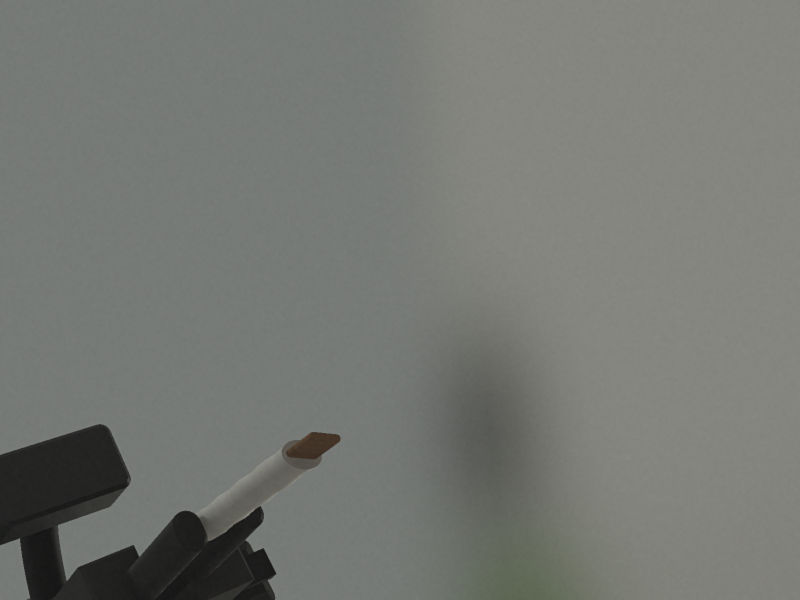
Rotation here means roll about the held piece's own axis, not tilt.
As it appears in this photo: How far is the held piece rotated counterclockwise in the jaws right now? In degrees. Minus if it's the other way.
-24

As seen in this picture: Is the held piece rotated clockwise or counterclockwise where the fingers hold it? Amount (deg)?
clockwise, 24°
